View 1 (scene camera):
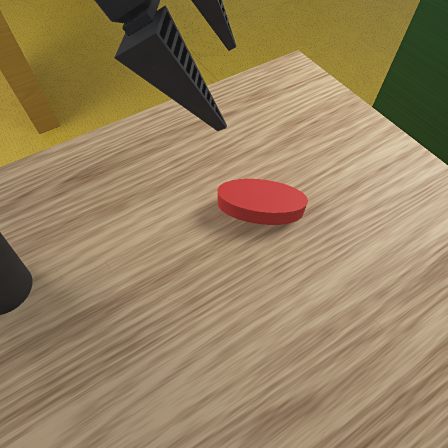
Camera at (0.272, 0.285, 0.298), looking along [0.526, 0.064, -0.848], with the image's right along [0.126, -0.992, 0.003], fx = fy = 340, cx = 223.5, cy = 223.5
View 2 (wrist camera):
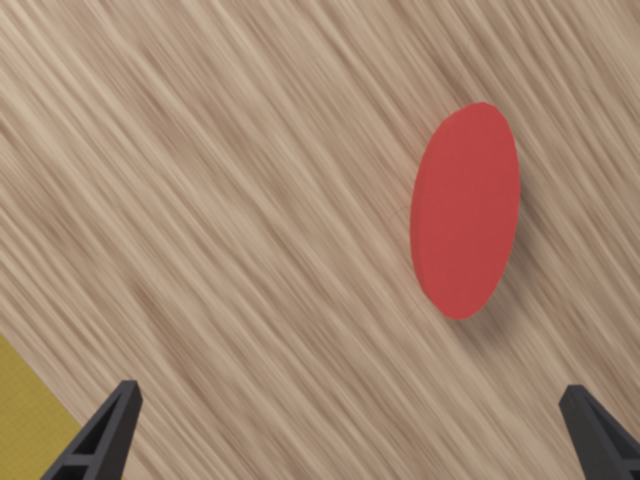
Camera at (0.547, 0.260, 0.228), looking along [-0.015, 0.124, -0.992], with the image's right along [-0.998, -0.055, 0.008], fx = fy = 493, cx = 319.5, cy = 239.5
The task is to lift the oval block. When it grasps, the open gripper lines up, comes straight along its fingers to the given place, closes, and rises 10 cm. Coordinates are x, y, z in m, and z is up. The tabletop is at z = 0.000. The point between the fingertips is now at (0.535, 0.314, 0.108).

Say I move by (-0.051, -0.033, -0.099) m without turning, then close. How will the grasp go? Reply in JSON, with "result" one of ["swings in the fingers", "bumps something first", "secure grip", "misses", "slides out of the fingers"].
{"result": "secure grip"}

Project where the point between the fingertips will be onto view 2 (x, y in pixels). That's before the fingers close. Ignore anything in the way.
(455, 233)

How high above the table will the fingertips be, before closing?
0.009 m

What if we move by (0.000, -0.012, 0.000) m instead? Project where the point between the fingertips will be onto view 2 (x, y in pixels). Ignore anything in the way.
(355, 345)

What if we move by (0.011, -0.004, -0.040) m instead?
(311, 326)

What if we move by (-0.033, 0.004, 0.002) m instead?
(481, 417)
